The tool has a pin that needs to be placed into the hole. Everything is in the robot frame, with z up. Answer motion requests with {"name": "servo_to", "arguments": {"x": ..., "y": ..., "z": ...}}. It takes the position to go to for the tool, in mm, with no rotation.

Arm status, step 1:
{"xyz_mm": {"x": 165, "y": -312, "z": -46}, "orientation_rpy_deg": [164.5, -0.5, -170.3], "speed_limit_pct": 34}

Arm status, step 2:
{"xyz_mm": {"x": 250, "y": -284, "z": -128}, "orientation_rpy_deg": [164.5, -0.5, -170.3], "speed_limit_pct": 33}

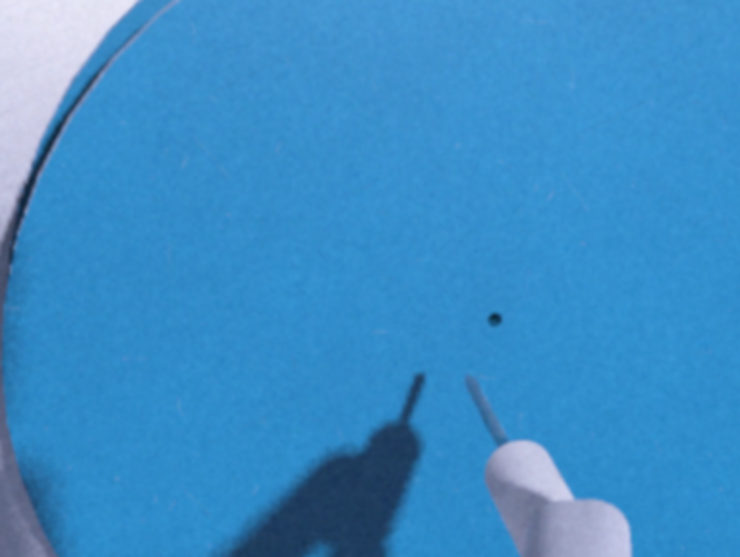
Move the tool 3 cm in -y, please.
{"name": "servo_to", "arguments": {"x": 250, "y": -314, "z": -128}}
